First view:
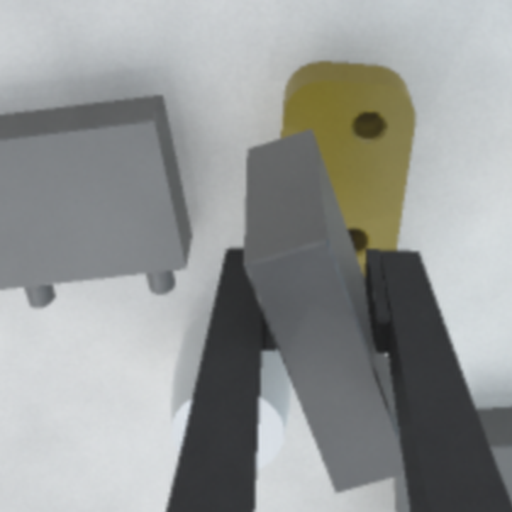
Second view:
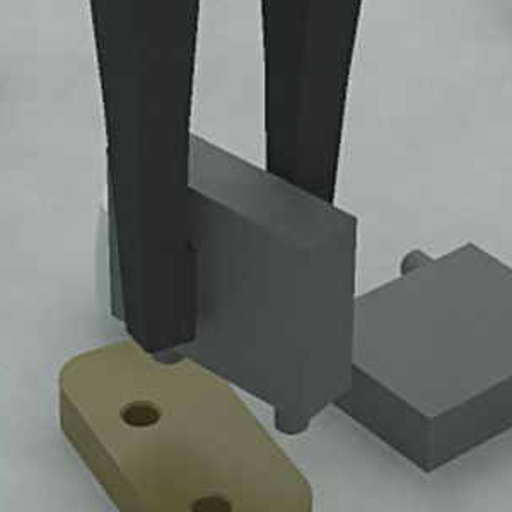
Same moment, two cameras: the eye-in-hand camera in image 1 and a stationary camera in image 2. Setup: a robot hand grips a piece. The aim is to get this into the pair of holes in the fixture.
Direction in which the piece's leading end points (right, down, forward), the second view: [-0.06, 0.83, 0.56]

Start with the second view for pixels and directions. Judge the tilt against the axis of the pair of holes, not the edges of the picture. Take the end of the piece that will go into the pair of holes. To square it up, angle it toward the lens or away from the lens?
Toward the lens

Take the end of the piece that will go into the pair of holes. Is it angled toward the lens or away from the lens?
Away from the lens
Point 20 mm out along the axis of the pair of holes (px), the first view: [370, 249]
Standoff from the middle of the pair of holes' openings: 9.9 mm
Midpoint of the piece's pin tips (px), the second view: [229, 390]
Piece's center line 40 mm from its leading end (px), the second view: [229, 185]

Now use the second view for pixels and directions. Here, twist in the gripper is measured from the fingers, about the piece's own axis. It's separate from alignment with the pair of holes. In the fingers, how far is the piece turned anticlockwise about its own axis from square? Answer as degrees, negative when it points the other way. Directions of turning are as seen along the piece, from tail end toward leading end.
19
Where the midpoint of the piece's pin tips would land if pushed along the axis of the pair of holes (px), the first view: [311, 184]

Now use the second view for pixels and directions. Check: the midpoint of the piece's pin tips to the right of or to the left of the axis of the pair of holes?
Right

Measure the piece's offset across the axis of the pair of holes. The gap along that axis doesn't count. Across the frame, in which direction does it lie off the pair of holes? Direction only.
right
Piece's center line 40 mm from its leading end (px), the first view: [331, 369]

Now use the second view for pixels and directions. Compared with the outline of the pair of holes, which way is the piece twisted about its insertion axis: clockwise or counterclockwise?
It's twisted counterclockwise.

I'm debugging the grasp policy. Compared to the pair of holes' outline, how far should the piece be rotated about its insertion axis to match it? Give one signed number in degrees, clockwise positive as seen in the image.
23°

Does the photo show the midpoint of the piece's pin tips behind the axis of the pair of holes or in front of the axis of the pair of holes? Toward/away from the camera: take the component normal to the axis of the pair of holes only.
Behind
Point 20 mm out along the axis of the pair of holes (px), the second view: [175, 356]
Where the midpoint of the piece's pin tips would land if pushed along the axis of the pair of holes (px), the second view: [228, 440]
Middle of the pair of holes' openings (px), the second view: [175, 458]
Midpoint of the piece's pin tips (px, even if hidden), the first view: [312, 213]
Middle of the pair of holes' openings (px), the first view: [361, 186]

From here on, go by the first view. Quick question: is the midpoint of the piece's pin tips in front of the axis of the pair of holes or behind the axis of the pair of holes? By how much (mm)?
In front, 1.4 mm

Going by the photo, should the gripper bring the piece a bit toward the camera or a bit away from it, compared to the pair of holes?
A bit away from the camera, 1.4 mm.
